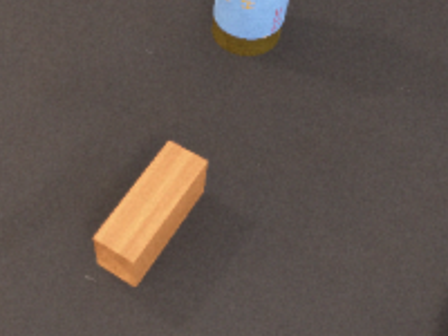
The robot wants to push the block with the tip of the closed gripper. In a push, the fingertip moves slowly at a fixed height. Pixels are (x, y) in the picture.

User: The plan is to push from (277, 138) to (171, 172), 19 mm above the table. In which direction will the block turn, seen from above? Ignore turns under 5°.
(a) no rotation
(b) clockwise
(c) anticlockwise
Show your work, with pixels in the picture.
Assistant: In the picture, it goes mostly left.
The center of mass is at (152, 213).
The push's line passes above the center of mass.
Pushing left, above the center of mass, turns it counterclockwise.
Answer: c
